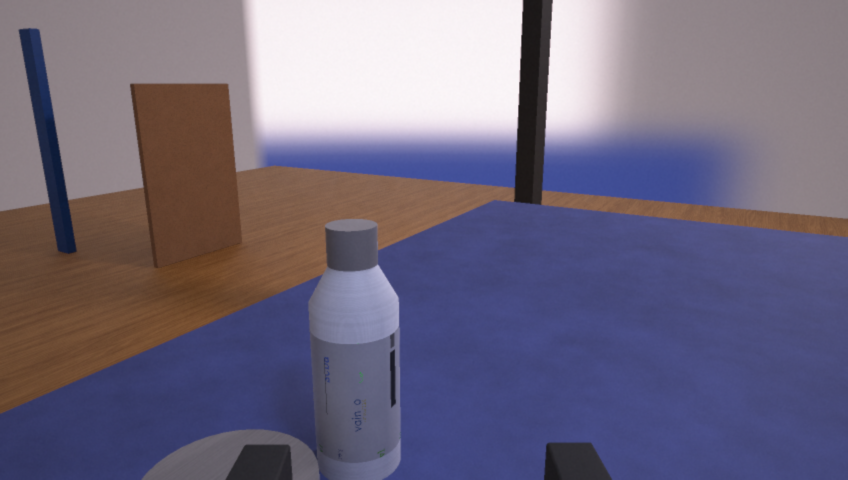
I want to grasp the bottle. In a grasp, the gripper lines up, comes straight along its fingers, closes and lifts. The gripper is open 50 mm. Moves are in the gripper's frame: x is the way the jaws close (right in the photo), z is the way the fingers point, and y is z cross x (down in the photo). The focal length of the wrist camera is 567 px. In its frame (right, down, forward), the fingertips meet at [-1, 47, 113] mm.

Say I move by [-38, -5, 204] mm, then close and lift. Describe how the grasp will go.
It's held firmly, and lifts cleanly.

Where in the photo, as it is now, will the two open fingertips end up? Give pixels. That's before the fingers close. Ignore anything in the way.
[302, 218] and [394, 218]

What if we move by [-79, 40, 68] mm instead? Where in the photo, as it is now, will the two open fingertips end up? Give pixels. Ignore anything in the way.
[103, 444] and [255, 443]

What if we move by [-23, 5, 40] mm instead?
[240, 393] and [427, 392]
